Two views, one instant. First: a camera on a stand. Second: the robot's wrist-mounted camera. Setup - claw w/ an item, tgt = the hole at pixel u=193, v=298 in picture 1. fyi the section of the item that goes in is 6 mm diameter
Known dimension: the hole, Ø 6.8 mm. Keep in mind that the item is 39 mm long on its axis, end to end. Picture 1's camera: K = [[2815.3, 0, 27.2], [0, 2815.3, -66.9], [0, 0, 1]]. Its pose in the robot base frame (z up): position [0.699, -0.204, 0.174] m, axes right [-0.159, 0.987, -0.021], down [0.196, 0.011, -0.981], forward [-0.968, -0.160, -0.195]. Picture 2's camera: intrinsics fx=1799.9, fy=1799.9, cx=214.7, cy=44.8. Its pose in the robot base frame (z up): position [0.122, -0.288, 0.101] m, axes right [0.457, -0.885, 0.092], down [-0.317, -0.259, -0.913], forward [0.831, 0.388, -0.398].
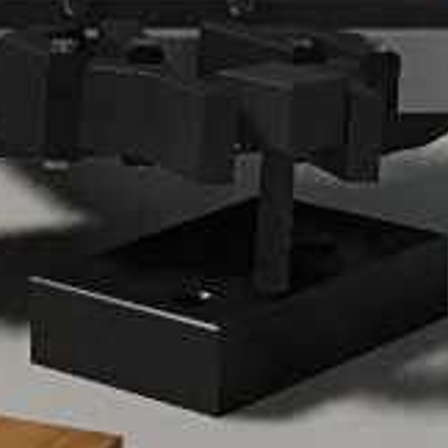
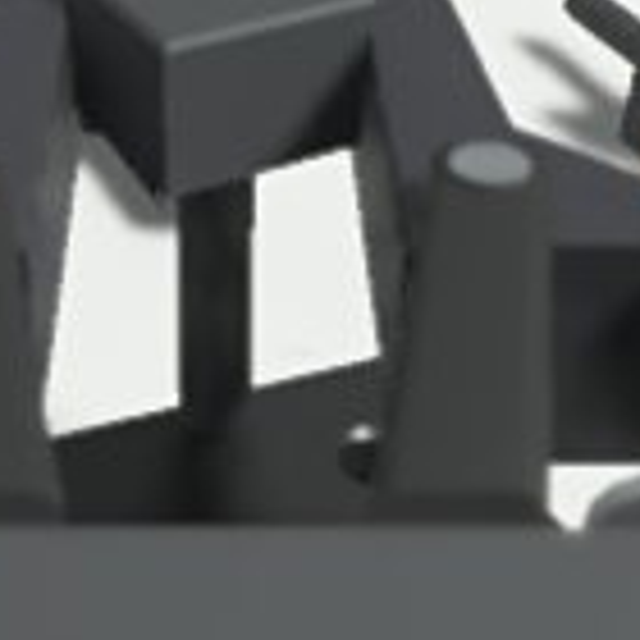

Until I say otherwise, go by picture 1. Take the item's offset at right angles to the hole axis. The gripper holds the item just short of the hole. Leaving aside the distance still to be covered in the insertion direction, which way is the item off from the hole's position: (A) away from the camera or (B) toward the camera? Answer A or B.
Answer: A
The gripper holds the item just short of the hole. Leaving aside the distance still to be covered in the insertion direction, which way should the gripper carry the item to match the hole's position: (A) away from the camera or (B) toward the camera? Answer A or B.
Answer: B
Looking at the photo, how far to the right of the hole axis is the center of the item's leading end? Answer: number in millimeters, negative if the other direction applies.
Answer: 13.2
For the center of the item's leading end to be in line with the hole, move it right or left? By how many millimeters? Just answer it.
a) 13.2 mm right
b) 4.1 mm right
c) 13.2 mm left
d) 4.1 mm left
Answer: c
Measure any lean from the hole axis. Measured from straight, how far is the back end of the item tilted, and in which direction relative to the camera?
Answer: 4°, away from the camera
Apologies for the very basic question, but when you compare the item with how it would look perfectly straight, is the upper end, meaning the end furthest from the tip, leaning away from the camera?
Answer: Yes
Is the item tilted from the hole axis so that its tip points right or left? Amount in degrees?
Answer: left, 4°
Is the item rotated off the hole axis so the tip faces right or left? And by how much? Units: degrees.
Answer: left, 4°
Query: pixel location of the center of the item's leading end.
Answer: (269, 292)
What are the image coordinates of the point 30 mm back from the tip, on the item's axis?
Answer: (280, 123)
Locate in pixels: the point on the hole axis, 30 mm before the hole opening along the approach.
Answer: (191, 131)
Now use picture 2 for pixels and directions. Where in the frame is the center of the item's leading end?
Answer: (215, 420)
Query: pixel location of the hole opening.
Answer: (381, 457)
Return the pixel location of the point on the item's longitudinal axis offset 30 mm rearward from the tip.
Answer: (215, 85)
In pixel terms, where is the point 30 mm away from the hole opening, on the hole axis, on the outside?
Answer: (435, 114)
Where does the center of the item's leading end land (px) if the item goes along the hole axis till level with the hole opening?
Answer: (214, 424)
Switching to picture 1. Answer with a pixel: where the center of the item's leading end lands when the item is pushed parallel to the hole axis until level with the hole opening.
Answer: (269, 294)
